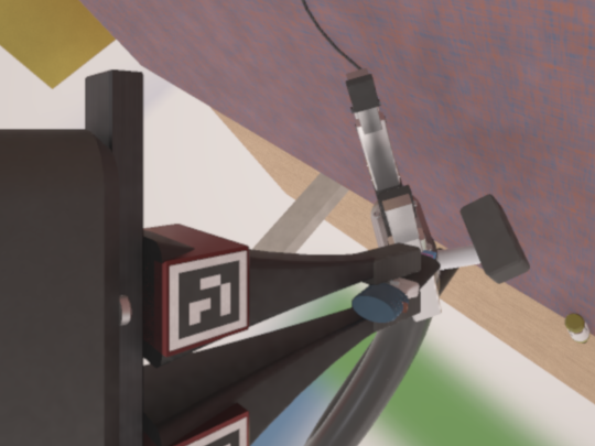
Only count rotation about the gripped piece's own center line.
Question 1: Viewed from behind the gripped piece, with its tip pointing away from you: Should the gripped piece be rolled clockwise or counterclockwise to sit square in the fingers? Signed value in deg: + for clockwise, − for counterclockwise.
-9
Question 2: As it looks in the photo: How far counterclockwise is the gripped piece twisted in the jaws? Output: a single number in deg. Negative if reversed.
-9
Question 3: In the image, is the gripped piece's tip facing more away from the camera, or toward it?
away
